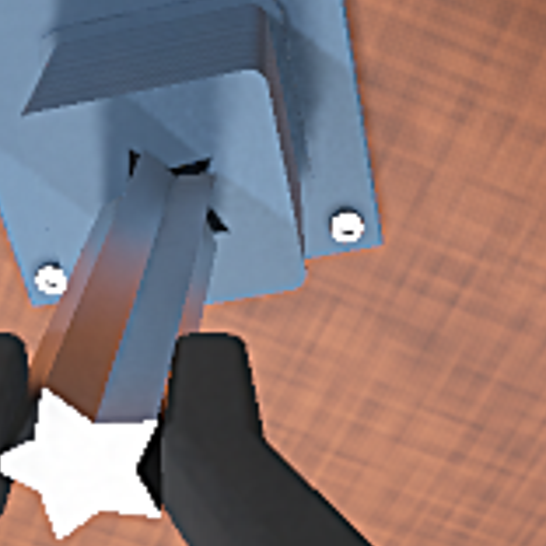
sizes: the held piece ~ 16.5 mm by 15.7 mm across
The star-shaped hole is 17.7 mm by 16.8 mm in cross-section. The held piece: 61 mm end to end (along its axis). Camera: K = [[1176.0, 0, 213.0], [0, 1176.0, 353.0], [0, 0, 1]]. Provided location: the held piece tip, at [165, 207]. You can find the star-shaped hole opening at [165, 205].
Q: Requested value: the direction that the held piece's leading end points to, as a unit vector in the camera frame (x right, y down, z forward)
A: [0.09, -0.49, 0.87]
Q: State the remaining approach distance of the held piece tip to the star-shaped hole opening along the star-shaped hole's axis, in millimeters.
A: 0.8 mm
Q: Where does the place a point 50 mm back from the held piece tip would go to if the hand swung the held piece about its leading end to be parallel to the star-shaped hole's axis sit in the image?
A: [128, 426]
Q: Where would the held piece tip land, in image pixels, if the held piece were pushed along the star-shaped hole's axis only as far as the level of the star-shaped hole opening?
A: [165, 205]
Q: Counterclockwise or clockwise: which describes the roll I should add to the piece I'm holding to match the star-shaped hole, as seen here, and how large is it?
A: Counterclockwise, 11°.
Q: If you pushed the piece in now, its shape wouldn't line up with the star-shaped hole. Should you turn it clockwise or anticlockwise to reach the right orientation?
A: Turn it anticlockwise.
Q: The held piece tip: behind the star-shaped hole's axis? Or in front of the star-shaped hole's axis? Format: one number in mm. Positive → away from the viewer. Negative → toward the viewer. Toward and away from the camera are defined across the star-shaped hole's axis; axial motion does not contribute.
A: 0.0
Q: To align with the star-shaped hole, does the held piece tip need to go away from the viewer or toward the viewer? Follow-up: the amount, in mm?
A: 0.0 mm
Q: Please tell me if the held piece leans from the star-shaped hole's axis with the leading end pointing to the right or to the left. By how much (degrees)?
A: Right, 3 degrees
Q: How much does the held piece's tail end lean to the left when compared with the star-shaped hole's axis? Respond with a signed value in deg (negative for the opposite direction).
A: +3
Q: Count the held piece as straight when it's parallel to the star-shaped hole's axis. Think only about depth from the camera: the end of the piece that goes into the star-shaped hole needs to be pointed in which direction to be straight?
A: Toward the camera
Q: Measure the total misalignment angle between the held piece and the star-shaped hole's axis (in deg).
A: 4 degrees
